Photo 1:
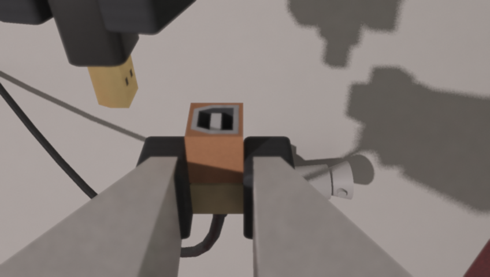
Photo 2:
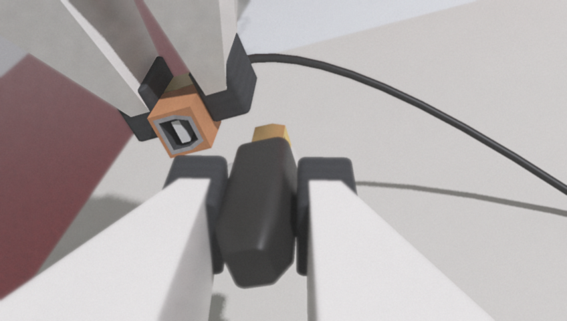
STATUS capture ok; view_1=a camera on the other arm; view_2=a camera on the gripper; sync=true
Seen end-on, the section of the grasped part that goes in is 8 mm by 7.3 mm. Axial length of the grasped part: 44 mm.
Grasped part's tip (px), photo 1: (118, 98)
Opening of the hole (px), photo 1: (215, 118)
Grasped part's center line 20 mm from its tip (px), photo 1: (96, 15)
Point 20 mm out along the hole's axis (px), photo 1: (211, 31)
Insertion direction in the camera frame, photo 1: [0.00, 0.79, 0.61]
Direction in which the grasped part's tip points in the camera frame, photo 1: [0.03, 0.77, 0.63]
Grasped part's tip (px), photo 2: (274, 137)
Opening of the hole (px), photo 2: (179, 133)
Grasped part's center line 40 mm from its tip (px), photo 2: (253, 253)
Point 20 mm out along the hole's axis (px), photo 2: (155, 182)
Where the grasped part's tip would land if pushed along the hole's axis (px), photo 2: (274, 136)
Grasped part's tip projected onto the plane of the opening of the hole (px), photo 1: (118, 99)
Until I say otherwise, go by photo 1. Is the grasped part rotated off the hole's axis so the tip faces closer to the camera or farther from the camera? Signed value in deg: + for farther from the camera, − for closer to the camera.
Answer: 1
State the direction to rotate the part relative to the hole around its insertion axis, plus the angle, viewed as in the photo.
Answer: counterclockwise, 3°
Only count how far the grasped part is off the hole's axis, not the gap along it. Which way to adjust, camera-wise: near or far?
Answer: Near.
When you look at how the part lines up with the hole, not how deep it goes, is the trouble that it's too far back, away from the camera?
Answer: Yes
